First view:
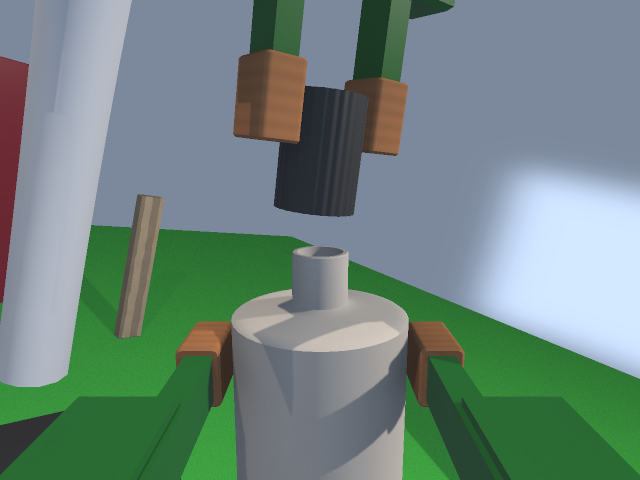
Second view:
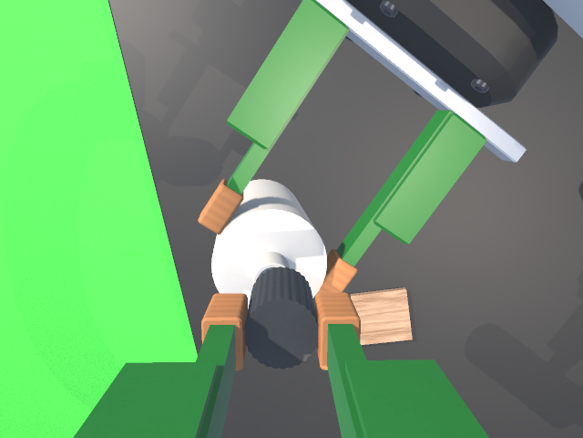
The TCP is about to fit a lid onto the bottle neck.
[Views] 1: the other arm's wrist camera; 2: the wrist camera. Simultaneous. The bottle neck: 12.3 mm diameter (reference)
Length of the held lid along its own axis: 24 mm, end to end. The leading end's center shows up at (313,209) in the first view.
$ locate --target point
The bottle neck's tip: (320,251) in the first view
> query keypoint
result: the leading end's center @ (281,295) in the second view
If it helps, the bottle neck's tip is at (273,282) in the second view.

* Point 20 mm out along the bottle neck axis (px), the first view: (320,157)
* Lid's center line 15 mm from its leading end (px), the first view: (321,137)
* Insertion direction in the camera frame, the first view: [0.00, 0.98, 0.19]
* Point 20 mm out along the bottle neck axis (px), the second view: (279,313)
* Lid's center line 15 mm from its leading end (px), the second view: (281,318)
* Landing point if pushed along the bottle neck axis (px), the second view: (278,282)
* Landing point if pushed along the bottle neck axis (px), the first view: (313,252)
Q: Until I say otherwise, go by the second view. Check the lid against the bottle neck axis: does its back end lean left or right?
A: Left
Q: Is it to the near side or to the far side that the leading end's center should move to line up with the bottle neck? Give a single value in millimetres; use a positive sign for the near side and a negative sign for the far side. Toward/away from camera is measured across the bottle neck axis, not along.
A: 0.3
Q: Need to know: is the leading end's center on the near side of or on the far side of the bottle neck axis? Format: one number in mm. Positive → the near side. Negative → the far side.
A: -0.3
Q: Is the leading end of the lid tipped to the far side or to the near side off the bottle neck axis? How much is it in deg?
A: 5 deg to the far side
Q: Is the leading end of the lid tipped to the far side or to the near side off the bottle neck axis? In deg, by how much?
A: 5 deg to the far side
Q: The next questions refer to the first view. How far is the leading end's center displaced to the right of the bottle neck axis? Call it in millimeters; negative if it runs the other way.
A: -1.4
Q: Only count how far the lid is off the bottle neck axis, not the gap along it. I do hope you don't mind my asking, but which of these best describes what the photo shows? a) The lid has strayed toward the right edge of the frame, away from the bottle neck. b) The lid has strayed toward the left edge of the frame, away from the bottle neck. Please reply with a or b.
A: b
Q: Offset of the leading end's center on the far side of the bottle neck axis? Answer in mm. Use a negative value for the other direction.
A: -0.9
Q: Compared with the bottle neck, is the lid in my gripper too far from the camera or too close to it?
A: It's too close to the camera.
